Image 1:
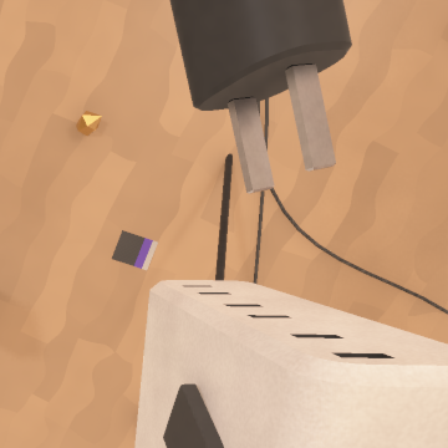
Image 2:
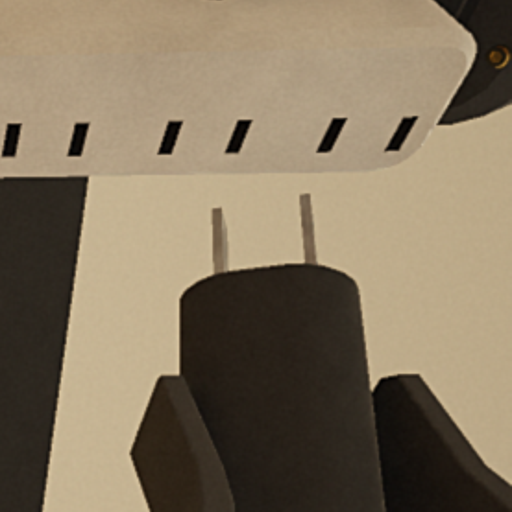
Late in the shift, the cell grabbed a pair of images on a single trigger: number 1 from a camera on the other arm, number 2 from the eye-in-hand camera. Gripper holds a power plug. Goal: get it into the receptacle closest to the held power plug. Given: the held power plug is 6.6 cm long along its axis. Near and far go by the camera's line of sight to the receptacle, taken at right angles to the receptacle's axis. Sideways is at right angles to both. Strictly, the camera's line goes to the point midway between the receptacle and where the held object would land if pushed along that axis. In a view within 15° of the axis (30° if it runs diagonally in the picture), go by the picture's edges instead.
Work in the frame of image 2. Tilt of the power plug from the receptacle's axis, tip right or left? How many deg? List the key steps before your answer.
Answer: Tip at [261, 210]
50 mm back along its center line: [278, 492]
If it were straight, that would be at [403, 453]
The difference has a component of 132.7 px left
At about 8.46 px/mm, that's 132.7 / 8.46 = 15.7 mm
Its back end leans asin(15.7 / 50) = 18° that way, so its tip points right
=> Right, 18°

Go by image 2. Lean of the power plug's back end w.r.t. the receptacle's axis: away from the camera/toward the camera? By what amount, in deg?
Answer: Away, 5°

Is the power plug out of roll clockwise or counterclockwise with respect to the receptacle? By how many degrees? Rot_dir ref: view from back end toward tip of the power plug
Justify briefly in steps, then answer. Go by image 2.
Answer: Across its tip, its midline runs from [214, 218] to [311, 203]
Matched to the receptacle, that would run from [217, 205] to [307, 216]
So it's rolled about 28° counterclockwise
=> Counterclockwise, 28°

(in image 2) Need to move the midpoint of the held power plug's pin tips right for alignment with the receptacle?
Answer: No

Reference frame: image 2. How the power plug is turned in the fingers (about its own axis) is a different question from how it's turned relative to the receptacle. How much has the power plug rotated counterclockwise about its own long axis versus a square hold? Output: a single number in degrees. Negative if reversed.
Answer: 30
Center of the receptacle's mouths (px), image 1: [255, 310]
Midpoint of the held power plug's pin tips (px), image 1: [289, 180]
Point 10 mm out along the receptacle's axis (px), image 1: [263, 261]
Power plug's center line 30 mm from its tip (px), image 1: [256, 24]
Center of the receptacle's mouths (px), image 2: [204, 137]
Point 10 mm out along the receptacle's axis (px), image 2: [221, 168]
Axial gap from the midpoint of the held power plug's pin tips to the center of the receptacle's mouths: 25.7 mm
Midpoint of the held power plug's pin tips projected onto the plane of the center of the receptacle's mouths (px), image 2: [212, 127]
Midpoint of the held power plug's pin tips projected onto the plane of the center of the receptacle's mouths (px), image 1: [268, 311]
